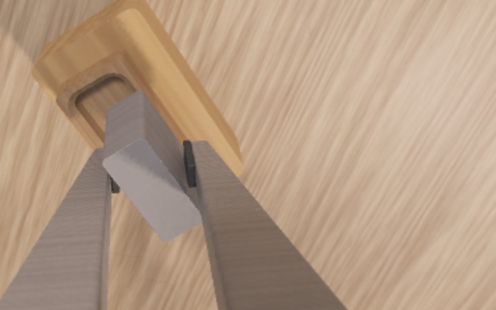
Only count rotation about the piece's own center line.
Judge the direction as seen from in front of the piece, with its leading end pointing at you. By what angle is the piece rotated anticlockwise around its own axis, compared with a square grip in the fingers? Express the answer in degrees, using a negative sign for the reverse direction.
-29

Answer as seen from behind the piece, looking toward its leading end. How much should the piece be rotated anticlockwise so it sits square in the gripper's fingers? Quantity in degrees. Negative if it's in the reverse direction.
-29

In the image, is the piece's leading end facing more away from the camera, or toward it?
away

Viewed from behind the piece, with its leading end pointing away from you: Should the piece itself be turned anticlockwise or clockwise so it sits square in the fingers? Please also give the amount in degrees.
clockwise, 29°
